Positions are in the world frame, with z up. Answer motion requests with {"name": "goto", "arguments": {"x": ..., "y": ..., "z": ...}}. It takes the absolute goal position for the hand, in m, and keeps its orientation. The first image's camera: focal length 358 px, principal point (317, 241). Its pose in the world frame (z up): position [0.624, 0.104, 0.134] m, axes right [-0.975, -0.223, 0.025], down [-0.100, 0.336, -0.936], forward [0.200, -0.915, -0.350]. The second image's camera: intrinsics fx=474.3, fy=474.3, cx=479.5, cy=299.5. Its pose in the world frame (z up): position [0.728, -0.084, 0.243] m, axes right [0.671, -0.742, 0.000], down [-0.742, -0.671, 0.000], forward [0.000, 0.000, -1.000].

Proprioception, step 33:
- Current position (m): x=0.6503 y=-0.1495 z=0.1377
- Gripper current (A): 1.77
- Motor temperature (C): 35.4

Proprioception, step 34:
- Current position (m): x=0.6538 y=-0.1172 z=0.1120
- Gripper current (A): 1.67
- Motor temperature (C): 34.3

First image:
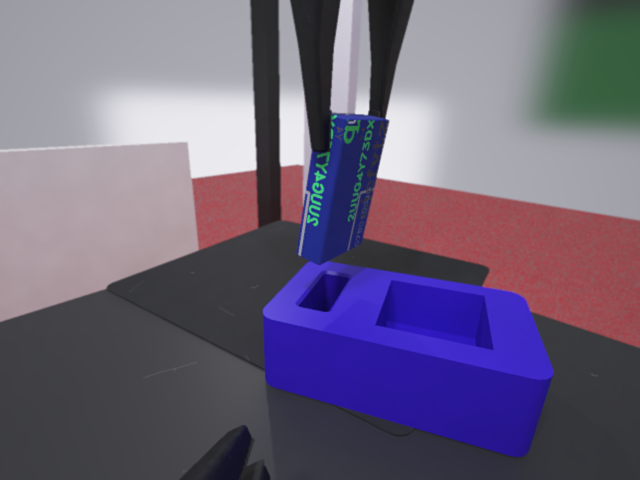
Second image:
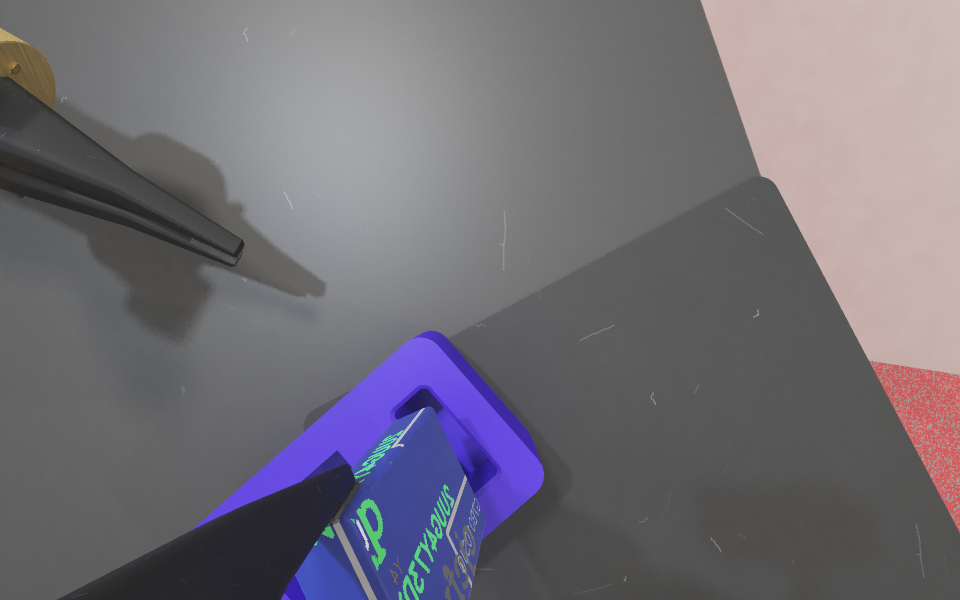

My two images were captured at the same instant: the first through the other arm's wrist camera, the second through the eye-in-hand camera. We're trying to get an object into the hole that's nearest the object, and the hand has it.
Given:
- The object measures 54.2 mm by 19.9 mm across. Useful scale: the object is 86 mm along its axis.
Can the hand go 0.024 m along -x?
{"name": "goto", "arguments": {"x": 0.6298, "y": -0.1172, "z": 0.1120}}
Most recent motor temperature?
34.3 C
